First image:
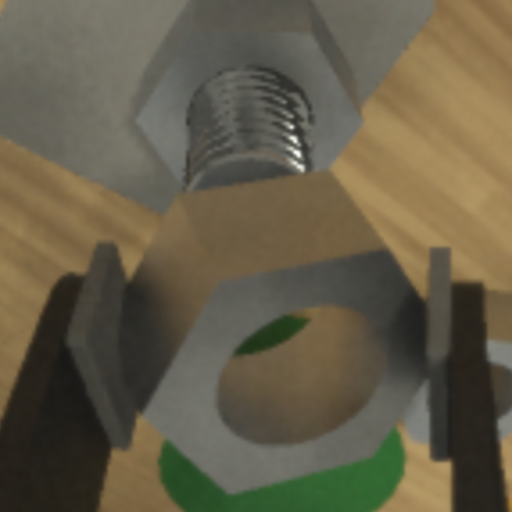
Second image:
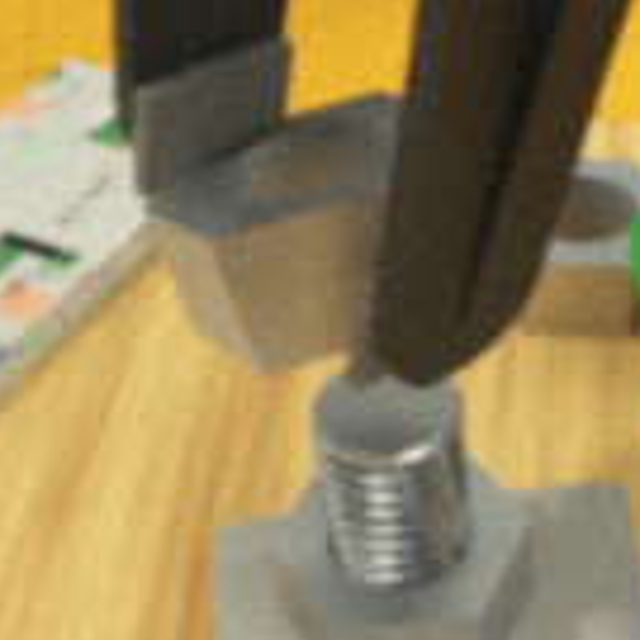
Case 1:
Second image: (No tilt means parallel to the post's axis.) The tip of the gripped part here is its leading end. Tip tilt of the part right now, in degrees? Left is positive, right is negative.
-11°

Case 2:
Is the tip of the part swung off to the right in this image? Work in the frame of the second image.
Yes.

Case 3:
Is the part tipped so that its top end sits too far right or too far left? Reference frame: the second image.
left

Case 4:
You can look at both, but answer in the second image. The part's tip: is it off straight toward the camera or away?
Toward, by 14°.

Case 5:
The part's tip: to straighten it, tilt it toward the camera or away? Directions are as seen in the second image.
Away, by 14°.

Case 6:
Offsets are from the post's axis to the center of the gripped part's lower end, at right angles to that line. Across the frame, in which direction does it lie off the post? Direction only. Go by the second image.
left

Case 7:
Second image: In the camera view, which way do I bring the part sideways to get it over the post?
To the right

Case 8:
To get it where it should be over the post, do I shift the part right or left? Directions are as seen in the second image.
right

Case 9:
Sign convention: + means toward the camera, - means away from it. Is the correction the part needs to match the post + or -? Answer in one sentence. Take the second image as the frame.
The correction is -.

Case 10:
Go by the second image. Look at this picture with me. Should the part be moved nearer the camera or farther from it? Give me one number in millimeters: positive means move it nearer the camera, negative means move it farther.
-1.6 mm

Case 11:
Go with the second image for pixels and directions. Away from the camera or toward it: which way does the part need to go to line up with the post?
away
